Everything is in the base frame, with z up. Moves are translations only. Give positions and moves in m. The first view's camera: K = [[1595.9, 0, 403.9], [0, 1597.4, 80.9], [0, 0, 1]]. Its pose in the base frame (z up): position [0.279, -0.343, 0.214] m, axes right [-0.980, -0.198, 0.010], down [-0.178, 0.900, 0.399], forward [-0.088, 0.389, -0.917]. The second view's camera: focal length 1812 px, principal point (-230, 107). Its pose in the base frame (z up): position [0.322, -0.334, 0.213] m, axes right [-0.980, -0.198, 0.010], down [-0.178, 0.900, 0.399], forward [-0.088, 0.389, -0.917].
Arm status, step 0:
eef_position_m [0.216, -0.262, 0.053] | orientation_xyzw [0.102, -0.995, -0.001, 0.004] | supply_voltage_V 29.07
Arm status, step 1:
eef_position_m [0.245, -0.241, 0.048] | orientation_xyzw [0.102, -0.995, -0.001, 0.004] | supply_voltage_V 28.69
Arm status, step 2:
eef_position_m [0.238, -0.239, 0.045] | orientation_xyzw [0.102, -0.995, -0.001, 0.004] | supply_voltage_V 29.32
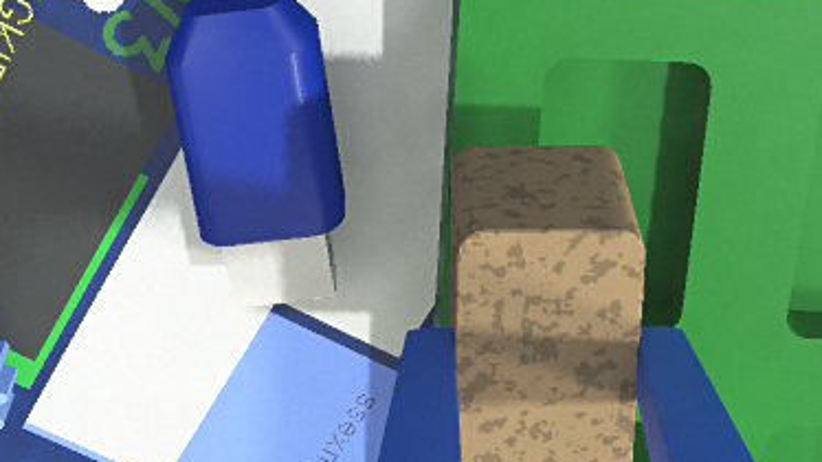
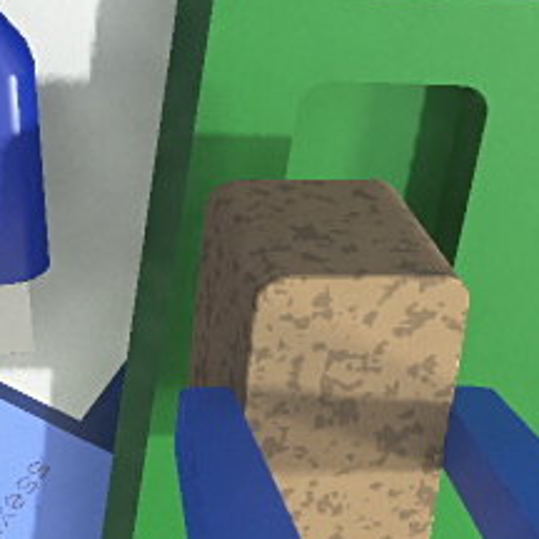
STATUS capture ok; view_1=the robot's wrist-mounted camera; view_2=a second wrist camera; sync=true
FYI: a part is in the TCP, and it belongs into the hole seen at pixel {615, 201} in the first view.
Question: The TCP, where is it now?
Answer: [0.238, -0.239, 0.045]
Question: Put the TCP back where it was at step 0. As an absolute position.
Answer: [0.216, -0.262, 0.053]
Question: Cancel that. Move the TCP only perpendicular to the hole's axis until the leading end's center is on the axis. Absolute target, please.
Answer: [0.227, -0.248, 0.045]
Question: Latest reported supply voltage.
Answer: 29.32 V
